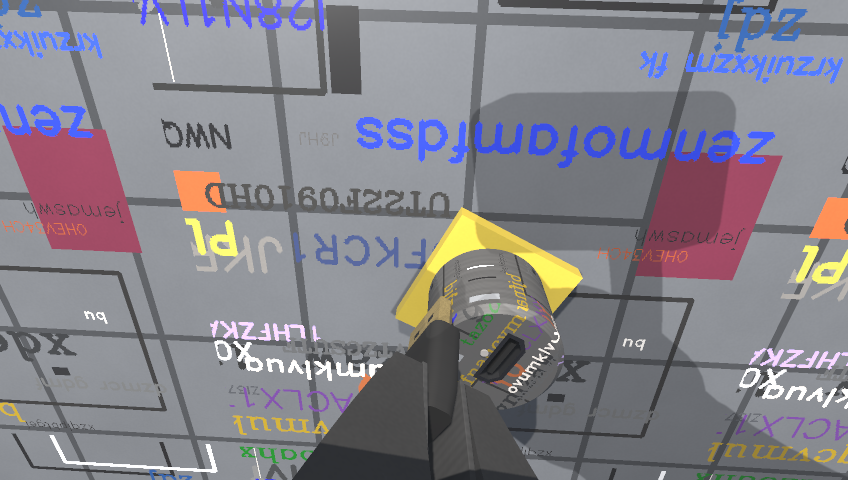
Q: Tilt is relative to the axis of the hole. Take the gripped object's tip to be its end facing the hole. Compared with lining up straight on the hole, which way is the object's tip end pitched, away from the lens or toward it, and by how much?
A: Toward the lens, 2°

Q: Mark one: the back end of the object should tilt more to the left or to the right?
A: right

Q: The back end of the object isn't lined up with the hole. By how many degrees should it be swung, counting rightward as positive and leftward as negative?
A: +3°

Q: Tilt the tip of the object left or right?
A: Left

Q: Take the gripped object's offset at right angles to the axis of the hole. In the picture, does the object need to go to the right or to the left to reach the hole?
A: It needs to go to the right.

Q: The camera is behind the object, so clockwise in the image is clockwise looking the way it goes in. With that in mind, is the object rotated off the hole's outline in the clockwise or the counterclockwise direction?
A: It's rotated off in the clockwise direction.

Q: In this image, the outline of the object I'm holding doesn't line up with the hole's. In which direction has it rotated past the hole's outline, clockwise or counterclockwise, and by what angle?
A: Clockwise, 2°.

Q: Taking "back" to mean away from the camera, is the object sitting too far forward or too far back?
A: too far forward

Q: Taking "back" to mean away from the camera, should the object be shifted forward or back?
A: back
